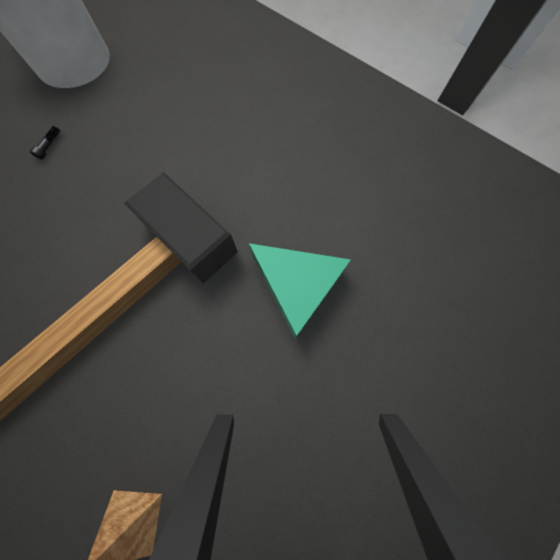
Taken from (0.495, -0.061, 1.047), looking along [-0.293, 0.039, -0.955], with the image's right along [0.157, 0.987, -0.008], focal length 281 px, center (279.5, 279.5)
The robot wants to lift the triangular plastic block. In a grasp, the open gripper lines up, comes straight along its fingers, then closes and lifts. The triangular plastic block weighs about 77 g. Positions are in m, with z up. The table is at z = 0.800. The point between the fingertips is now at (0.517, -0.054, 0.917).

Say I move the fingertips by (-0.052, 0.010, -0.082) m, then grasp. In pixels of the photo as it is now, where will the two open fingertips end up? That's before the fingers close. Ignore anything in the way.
(256, 322) and (337, 322)

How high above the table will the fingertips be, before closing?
0.035 m

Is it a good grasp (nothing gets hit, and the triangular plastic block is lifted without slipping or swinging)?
No
